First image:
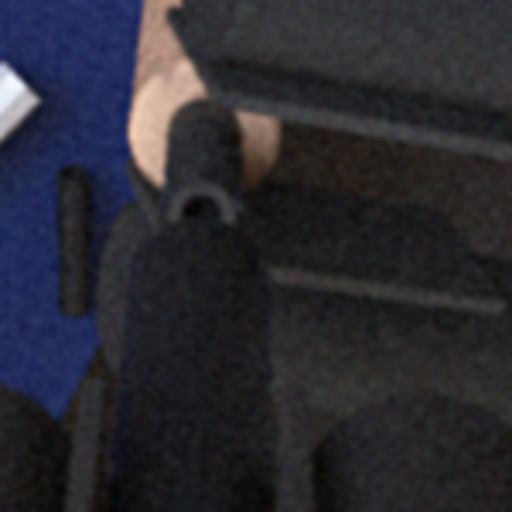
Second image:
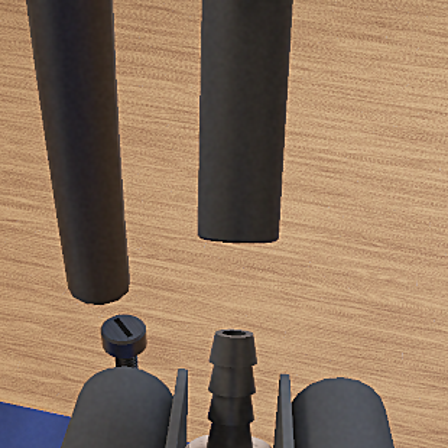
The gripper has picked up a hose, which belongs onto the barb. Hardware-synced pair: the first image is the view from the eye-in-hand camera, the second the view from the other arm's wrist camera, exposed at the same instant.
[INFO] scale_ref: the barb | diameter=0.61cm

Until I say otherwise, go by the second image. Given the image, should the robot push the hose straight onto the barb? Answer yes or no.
Yes. It's lined up and straight, so slide it straight on.
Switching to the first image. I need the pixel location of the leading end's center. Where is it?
(198, 282)
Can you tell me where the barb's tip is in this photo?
(202, 214)
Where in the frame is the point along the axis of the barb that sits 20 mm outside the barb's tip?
(197, 345)
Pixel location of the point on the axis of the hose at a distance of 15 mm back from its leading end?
(194, 391)
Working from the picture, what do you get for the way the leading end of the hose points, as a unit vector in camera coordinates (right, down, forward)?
[0.01, -0.61, 0.79]
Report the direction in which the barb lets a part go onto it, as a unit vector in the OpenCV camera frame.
[0.01, -0.61, 0.79]
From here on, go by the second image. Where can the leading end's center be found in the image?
(237, 239)
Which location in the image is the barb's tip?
(234, 333)
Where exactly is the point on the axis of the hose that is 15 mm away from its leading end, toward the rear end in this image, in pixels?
(243, 94)
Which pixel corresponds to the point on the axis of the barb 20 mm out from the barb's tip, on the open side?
(241, 154)
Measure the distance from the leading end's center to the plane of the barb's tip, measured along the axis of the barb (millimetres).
11
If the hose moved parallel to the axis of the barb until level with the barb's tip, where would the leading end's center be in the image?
(234, 333)
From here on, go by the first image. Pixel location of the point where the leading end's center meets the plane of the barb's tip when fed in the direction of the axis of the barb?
(201, 214)
